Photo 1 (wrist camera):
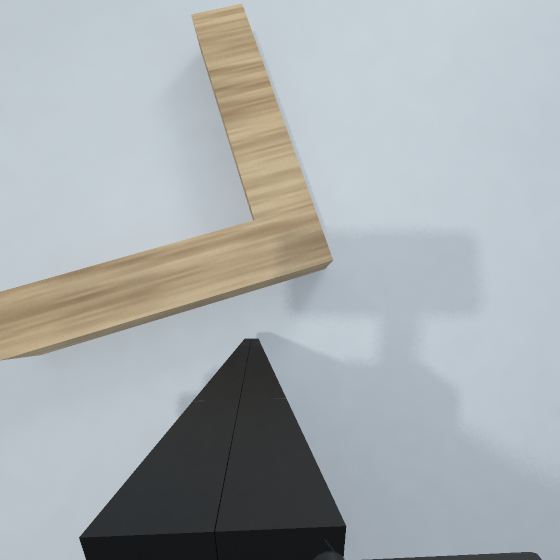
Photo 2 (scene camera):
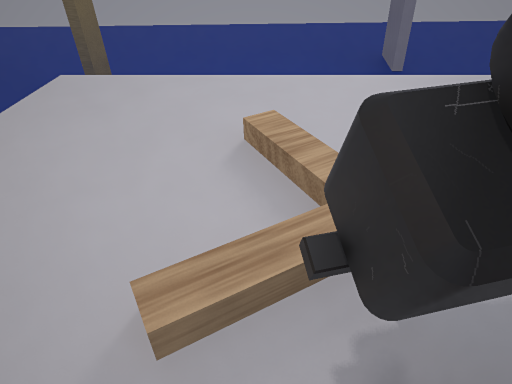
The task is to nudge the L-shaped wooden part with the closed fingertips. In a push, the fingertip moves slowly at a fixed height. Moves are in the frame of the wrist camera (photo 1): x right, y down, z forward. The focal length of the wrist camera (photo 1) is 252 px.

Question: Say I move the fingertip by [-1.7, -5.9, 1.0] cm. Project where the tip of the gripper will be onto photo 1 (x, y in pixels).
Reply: [220, 225]

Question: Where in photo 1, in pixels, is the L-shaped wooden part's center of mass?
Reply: [211, 201]

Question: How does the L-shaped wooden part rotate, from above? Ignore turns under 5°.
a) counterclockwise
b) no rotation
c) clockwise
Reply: b

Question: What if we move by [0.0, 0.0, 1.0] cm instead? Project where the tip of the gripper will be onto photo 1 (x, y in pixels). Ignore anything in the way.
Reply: [254, 345]

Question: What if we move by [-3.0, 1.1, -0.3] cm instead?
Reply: [182, 379]

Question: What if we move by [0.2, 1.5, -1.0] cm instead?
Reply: [255, 394]

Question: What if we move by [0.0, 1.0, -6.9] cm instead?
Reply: [210, 522]
